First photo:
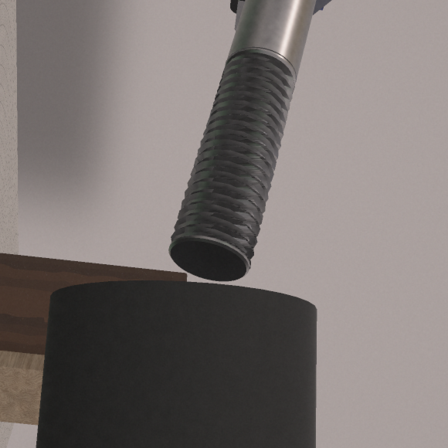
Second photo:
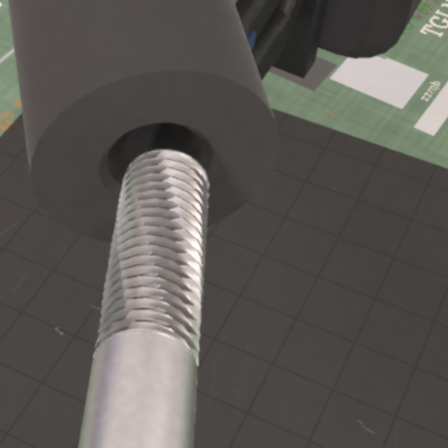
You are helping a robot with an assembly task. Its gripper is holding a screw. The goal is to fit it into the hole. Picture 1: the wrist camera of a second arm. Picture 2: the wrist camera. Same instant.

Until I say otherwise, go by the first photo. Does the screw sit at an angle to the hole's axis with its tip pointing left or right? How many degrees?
12° left
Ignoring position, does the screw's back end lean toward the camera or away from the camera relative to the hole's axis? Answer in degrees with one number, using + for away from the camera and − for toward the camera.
15
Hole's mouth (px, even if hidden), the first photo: [183, 306]
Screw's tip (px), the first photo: [208, 262]
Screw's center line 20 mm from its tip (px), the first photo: [253, 98]
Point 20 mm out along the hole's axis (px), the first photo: [194, 102]
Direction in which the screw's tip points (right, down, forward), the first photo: [-0.24, 0.84, -0.49]
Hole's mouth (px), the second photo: [156, 163]
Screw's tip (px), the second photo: [166, 182]
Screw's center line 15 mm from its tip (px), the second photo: [153, 292]
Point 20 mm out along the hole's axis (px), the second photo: [197, 341]
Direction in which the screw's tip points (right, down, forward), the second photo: [0.09, -0.54, 0.84]
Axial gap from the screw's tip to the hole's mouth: 4.2 mm
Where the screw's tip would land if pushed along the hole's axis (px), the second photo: [158, 148]
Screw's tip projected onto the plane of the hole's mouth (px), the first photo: [206, 307]
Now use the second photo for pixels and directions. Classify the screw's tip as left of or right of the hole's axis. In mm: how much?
0.5 mm right
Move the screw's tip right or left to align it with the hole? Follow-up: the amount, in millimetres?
0.5 mm left
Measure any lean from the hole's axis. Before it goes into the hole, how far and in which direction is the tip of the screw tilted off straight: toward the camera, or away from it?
15° away from the camera
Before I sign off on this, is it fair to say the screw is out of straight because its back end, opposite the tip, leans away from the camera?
No
